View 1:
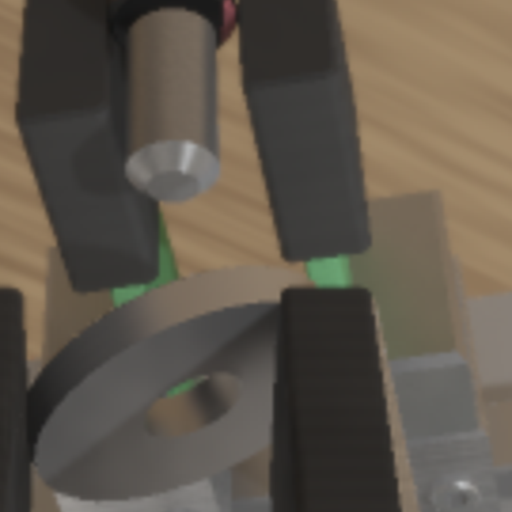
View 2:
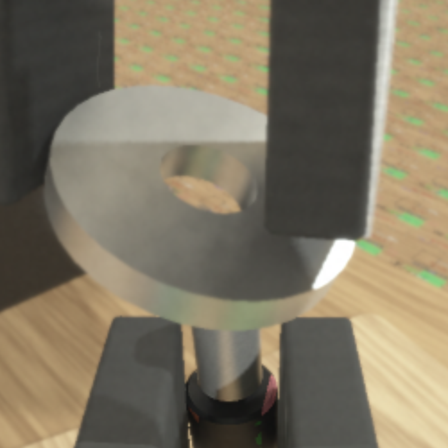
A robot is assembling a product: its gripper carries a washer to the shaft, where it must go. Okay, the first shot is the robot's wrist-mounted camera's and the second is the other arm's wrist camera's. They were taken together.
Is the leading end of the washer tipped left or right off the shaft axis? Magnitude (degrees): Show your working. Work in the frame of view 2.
Leading end at [196, 209]
10 mm back along its center line: [229, 125]
If it were straight, that would be at [188, 113]
The difference has a component of 39.6 px right
At about 11.52 px/mm, that's 39.6 / 11.52 = 3.4 mm
Its tail end leans asin(3.4 / 10) = 20° that way, so its leading end points left
So: 20 deg left
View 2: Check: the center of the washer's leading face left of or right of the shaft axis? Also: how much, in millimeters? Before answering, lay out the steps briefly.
Leading end at [196, 209], shaft at [222, 273]
Gap along the axis ≈ 14.0 mm
Pushed straight on, it lands at [206, 318]
Its miss has a component of 19.0 px left
Scale that way ≈ 9.06 px/mm
Offset = 19.0 / 9.06 = 2.1 mm
So: 2.1 mm left
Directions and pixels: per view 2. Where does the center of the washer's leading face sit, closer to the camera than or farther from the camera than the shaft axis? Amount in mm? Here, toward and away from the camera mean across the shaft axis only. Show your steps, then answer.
View 2: leading end at [196, 209], shaft at [222, 273]
View 1: leading end at [175, 368], shaft at [173, 187]
Let g be the gap along the axis, d the offset away from view 2's camera, and s the offset to the right in view 2
s ≈ -2.1 mm
In view 2 it looks 6.2 mm out along the axis: 0.78 g + 0.63 d + 0.01 s = 6.2
In view 1 it looks 15.9 mm out along the axis: 0.79 g - 0.59 d - 0.17 s = 15.9
Solving: g = 14.1 mm, d = -7.5 mm
So: 7.5 mm closer
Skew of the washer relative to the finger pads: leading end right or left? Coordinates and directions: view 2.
Left
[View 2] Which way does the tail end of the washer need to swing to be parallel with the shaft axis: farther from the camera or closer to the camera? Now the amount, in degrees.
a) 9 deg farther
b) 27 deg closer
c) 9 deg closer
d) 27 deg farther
a
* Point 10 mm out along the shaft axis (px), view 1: [174, 279]
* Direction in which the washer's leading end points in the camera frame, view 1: [-0.37, -0.73, 0.57]
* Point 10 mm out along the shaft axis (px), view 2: [217, 200]
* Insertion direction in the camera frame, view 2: [0.03, 0.88, 0.48]
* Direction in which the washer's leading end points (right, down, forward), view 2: [-0.33, 0.77, 0.54]
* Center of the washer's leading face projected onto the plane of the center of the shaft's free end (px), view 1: [174, 238]
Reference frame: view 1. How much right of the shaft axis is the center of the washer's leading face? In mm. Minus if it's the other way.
0.1
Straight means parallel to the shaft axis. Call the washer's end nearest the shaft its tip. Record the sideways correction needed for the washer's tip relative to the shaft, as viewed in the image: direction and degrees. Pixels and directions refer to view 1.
Right, 22°
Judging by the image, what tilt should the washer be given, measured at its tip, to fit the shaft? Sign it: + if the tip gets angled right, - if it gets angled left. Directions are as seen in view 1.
22°
